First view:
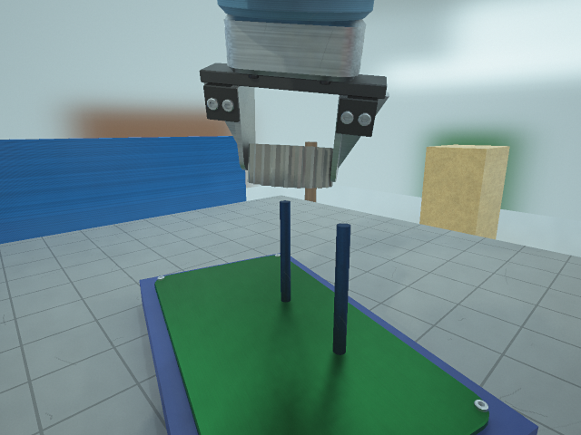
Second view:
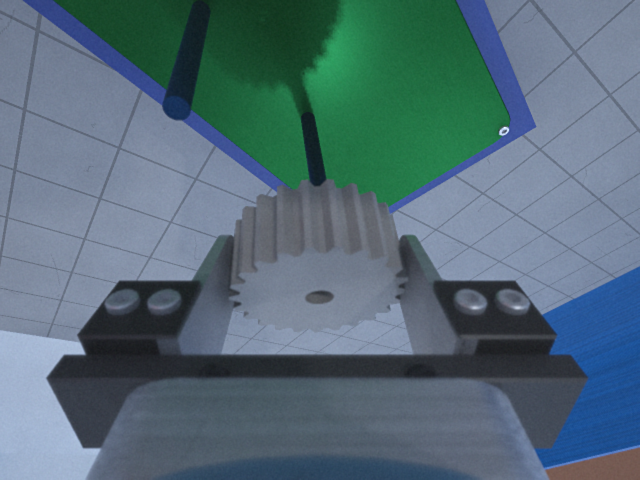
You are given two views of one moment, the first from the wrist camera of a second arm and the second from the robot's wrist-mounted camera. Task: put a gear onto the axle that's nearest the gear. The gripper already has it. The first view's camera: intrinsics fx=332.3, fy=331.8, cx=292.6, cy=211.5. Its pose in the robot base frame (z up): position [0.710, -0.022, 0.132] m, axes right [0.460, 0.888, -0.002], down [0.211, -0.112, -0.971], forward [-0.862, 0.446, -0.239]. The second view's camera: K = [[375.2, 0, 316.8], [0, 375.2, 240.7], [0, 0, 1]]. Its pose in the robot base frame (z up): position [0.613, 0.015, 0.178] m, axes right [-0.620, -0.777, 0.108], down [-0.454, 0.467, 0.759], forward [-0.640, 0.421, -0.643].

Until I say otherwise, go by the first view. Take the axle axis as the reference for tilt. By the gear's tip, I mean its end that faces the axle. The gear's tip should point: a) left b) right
b
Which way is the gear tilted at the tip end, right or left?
Left
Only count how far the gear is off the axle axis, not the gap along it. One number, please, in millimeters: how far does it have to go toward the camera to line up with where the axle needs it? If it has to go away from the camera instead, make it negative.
-9.0 mm
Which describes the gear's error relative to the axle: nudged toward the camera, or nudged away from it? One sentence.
It's nudged toward the camera.
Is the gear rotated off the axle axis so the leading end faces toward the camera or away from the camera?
toward
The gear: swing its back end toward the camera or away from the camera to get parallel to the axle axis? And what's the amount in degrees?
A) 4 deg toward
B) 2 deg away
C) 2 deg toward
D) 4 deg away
A
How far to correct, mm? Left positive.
3.1 mm
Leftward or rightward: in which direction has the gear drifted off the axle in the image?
Rightward
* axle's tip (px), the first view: (285, 201)
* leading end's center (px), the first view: (290, 183)
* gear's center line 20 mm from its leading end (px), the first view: (291, 148)
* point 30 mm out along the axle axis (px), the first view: (284, 152)
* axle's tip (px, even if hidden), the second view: (325, 223)
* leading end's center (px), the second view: (314, 236)
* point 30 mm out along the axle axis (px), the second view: (337, 296)
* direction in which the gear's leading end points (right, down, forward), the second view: [-0.07, -0.81, 0.59]
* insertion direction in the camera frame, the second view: [-0.11, -0.76, 0.64]
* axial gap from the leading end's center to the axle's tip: 12.5 mm
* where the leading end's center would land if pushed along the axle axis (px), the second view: (310, 207)
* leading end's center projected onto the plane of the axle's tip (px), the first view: (290, 204)
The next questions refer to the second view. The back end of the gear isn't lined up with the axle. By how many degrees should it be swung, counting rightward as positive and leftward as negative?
+3°
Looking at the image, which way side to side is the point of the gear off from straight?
Right
